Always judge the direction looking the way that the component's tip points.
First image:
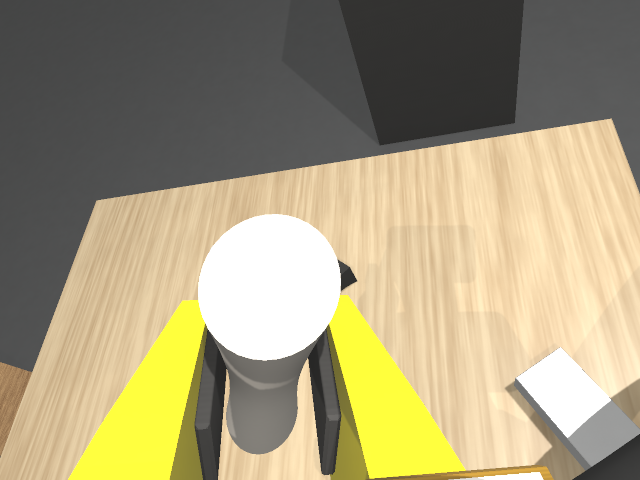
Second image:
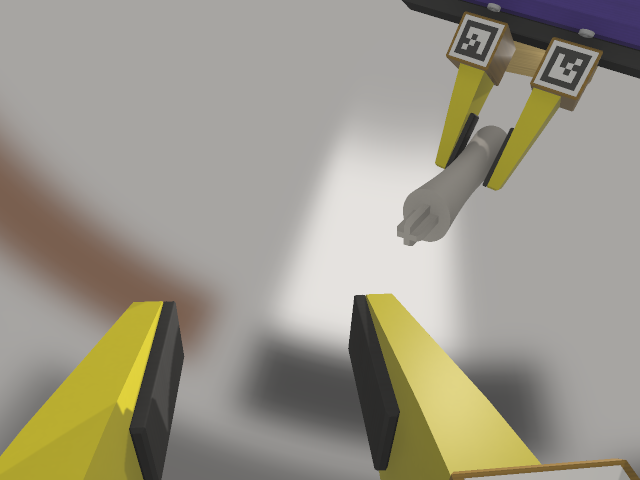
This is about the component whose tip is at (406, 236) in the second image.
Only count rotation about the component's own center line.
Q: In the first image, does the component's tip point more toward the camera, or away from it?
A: Away

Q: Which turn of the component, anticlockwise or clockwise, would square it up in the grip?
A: Anticlockwise

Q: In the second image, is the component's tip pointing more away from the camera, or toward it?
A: Toward
